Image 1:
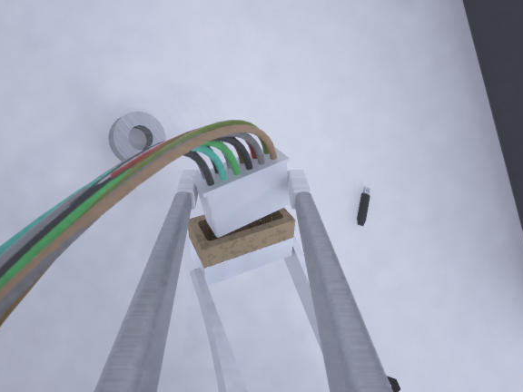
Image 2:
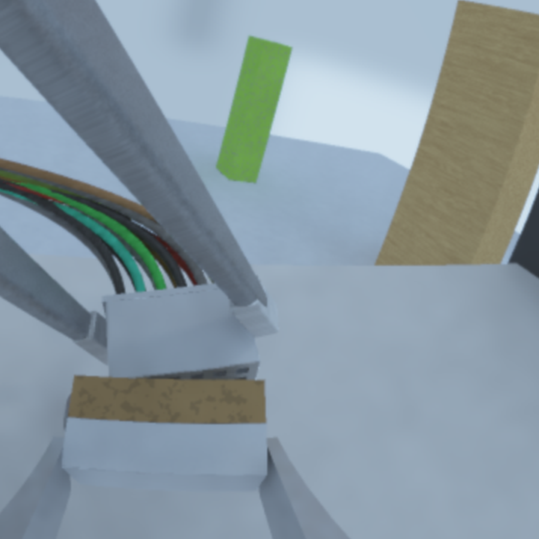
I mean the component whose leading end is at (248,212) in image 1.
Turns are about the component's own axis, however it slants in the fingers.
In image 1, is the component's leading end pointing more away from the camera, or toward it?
away
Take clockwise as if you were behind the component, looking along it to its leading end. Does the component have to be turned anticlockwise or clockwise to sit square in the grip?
clockwise
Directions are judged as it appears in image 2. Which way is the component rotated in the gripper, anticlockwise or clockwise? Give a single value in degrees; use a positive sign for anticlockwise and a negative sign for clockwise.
-26
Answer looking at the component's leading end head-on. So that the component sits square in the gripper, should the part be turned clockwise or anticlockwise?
anticlockwise
